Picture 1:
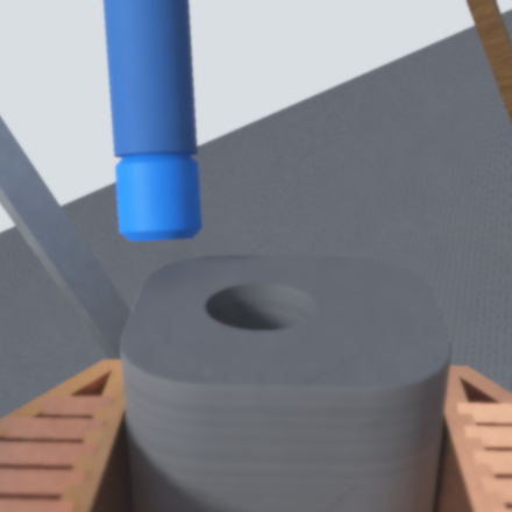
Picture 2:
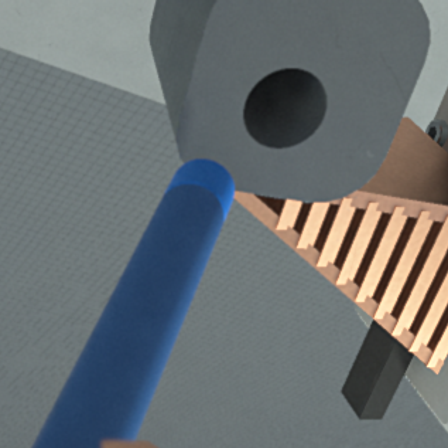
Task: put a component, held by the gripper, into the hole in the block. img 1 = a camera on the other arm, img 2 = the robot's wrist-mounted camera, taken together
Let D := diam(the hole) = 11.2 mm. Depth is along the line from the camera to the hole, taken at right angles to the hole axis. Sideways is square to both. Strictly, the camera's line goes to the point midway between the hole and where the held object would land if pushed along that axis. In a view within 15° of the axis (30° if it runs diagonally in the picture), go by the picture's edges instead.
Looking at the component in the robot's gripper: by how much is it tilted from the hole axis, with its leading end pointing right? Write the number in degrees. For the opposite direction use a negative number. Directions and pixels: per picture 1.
2
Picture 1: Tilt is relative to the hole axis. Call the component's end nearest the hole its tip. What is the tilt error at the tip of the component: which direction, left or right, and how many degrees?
Right, 2°
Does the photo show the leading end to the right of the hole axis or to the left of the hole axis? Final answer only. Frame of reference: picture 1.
left
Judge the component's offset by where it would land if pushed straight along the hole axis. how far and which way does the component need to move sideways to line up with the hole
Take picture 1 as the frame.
10 mm right
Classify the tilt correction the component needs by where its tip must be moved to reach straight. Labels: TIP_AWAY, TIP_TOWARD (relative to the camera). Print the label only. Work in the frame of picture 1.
TIP_AWAY
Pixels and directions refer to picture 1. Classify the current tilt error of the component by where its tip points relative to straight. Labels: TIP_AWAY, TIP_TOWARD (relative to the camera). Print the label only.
TIP_TOWARD
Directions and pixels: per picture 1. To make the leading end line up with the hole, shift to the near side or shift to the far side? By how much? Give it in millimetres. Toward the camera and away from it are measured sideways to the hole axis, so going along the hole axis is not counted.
10 mm to the near side
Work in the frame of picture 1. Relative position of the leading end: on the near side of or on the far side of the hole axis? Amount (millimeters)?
10 mm to the far side
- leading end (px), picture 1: (161, 239)
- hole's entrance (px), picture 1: (261, 305)
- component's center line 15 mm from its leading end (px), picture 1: (152, 94)
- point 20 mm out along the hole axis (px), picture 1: (261, 101)
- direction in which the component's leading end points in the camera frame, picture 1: [0.04, 0.99, 0.15]
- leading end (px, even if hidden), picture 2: (204, 185)
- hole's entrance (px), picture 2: (285, 109)
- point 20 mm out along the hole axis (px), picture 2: (317, 176)
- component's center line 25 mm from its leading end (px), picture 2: (162, 276)
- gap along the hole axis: 4 mm
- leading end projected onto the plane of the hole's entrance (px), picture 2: (200, 174)
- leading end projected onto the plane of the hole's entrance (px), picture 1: (163, 270)
